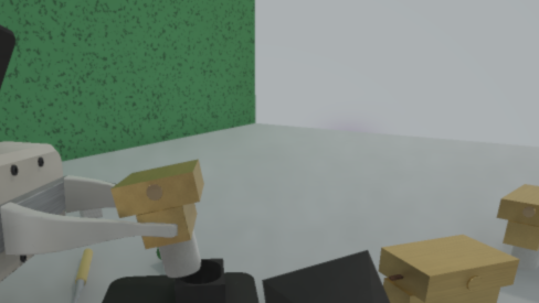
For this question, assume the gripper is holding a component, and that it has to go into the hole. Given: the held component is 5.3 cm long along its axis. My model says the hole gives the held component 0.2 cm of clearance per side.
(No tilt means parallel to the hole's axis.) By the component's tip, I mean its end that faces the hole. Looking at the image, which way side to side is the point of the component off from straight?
Right
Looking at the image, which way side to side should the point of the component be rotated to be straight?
Left
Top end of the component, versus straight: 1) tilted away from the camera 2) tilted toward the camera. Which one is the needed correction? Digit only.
2
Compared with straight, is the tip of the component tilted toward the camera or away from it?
The tip is tilted 6° toward the camera.
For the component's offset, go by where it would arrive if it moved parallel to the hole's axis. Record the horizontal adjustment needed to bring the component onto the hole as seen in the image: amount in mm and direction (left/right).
8.7 mm right
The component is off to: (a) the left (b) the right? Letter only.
a
